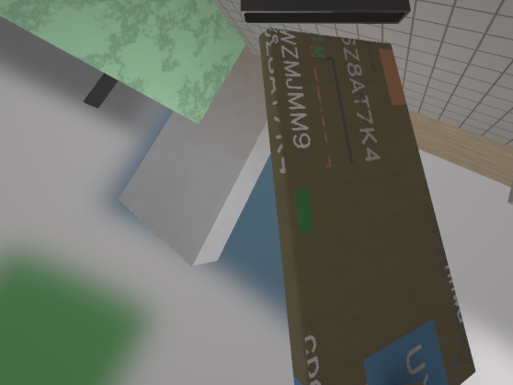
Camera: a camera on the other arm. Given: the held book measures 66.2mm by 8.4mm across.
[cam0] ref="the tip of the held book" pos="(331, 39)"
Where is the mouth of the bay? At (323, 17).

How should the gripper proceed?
Tilt the held book's rear end 5° to the left and 2° nearer to the camera, pivoting on its tip. Turn it 28° anticlockwise, as seen from its rear end. Shift the held book 2.7 mm to the left and 2.3 mm nearer to the camera. Then slide it straight in.
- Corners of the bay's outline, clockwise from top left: (244, 12), (406, 12), (396, 22), (245, 22)
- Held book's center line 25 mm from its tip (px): (342, 98)
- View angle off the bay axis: 63°
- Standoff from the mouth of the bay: 9.3 mm
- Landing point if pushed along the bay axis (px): (329, 19)
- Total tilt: 6°
